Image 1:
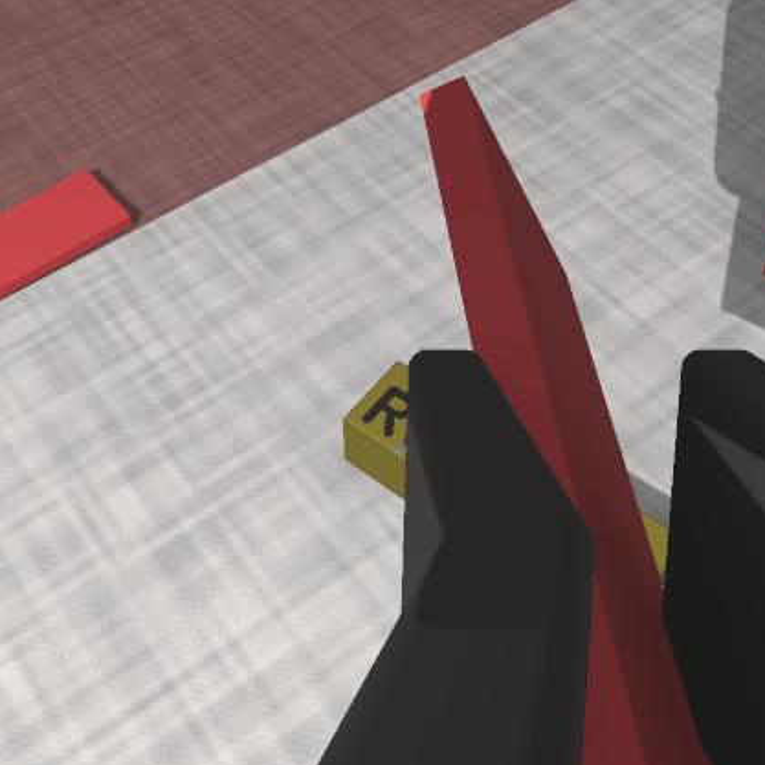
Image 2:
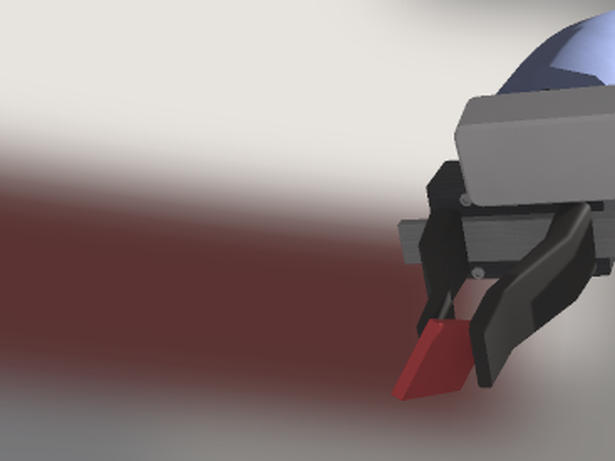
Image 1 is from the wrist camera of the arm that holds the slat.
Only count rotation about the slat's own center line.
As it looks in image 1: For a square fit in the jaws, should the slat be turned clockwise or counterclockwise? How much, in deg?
Clockwise, 29°
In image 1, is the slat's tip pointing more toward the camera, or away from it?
Away
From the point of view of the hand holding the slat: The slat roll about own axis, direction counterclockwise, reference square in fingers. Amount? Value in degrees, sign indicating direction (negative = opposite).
+29
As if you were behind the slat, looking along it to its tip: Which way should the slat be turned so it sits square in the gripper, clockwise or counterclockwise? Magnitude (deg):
Clockwise, 29°
